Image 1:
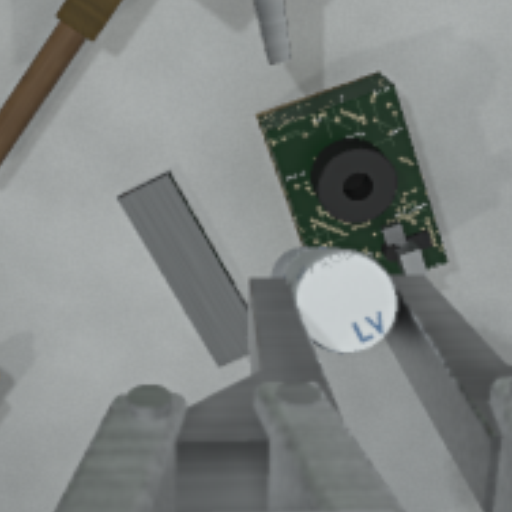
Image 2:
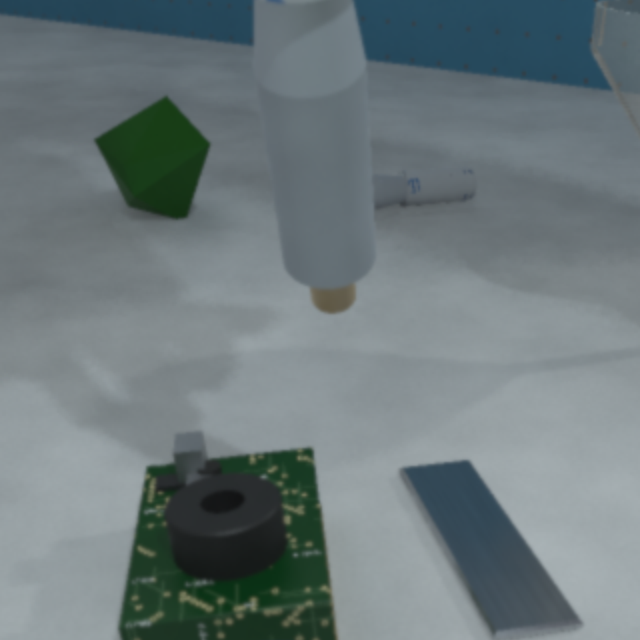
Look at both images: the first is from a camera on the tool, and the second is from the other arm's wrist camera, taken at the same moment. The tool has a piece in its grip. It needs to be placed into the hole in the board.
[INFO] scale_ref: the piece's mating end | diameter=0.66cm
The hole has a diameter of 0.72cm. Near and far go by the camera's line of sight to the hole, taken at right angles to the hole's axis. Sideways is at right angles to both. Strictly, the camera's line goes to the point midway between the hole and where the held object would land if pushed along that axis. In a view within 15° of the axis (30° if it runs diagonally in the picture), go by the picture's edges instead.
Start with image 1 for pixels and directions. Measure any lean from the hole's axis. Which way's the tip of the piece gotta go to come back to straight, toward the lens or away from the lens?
Toward
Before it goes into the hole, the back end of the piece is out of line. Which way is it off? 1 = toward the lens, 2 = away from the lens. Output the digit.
1
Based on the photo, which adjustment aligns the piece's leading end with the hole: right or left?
right
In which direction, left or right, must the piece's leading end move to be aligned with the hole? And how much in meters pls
right, 0.0210 m
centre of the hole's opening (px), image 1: (358, 186)
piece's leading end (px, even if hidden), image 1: (300, 277)
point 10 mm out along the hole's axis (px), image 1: (369, 201)
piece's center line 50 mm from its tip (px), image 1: (324, 290)
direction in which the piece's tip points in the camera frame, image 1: [0.11, 0.07, 0.99]
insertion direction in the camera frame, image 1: [-0.02, -0.32, 0.95]
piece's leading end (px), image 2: (333, 298)
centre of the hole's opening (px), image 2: (222, 501)
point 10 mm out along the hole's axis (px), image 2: (212, 447)
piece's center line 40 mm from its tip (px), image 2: (306, 35)
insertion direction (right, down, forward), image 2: [0.08, 0.84, 0.54]
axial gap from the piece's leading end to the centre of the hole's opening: 0.0312 m
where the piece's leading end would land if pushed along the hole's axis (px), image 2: (351, 481)
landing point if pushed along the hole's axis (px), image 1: (275, 222)
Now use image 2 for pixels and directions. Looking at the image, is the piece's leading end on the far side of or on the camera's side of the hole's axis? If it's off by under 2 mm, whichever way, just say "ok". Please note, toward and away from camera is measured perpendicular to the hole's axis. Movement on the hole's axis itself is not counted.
ok
